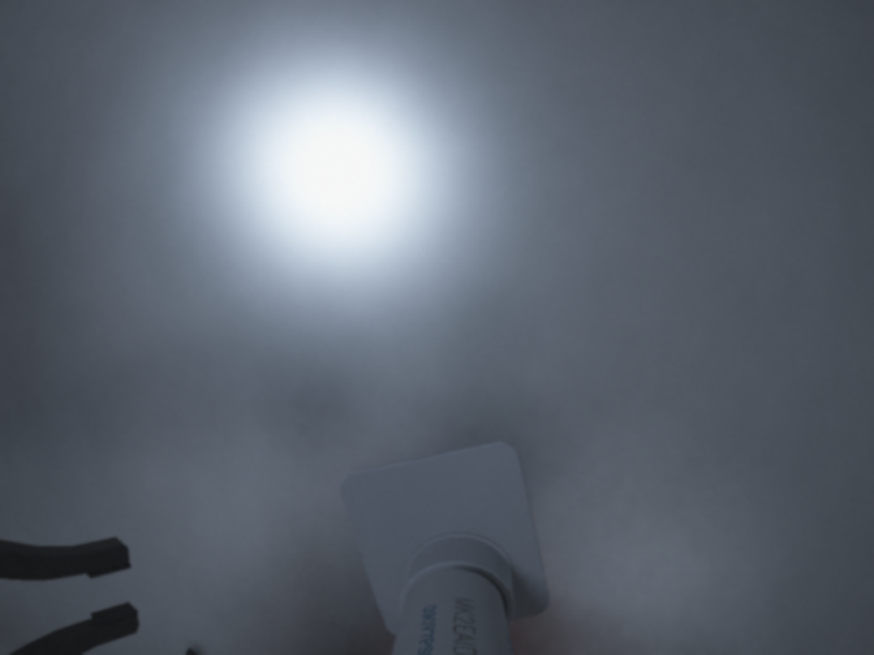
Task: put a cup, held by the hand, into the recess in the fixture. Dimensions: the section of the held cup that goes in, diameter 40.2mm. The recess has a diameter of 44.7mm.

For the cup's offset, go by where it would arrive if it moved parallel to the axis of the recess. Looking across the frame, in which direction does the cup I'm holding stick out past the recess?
To the left.
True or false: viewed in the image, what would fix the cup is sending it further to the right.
True
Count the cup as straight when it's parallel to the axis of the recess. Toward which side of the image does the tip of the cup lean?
Left
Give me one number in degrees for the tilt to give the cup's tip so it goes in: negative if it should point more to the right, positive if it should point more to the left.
-3°
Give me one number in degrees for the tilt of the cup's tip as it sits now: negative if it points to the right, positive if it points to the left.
+3°
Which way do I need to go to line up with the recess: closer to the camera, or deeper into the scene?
Deeper into the scene.
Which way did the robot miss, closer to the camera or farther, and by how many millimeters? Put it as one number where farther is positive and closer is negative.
-9 mm
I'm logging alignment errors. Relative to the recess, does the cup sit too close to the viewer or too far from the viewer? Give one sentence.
It sits too close to the viewer.
